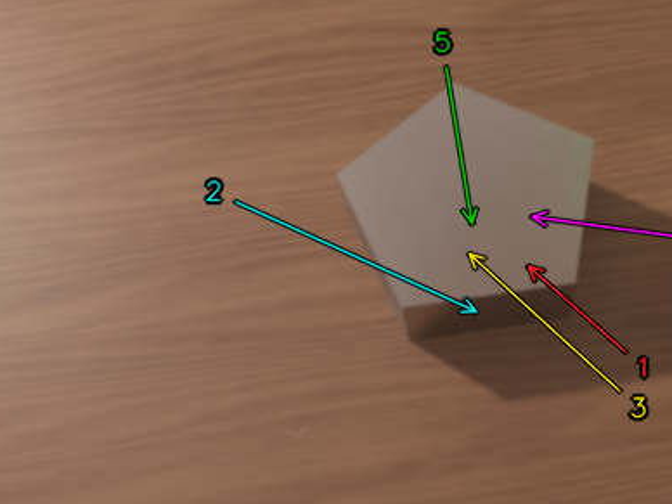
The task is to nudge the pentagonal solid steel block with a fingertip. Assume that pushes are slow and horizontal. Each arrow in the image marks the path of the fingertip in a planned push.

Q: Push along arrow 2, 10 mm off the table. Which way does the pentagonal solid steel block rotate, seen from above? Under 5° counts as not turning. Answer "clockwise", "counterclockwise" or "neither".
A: counterclockwise
